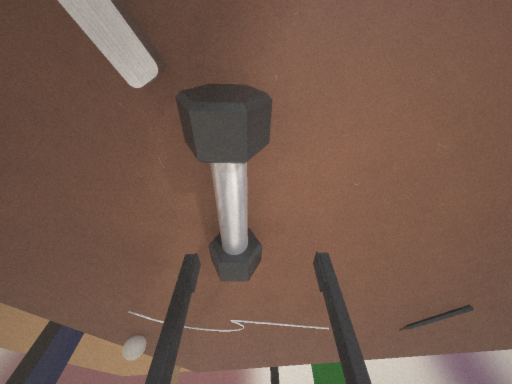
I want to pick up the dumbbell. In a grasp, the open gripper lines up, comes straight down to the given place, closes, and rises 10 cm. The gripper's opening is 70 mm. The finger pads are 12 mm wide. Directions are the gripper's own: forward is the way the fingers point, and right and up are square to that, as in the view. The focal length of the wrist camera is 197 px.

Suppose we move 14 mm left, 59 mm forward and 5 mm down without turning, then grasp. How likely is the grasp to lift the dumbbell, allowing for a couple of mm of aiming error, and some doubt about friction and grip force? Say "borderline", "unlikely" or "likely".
likely

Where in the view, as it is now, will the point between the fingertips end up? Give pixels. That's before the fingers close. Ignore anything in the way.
(240, 199)

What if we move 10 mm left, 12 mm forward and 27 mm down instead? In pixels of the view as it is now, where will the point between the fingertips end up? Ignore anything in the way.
(243, 264)

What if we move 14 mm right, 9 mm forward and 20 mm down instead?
(277, 261)

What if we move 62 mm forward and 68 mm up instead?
(255, 110)

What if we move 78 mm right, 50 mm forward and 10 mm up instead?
(357, 191)

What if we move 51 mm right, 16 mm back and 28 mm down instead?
(337, 304)

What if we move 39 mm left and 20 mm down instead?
(199, 275)

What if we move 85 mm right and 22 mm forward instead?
(378, 227)

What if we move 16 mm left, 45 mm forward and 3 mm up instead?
(235, 204)
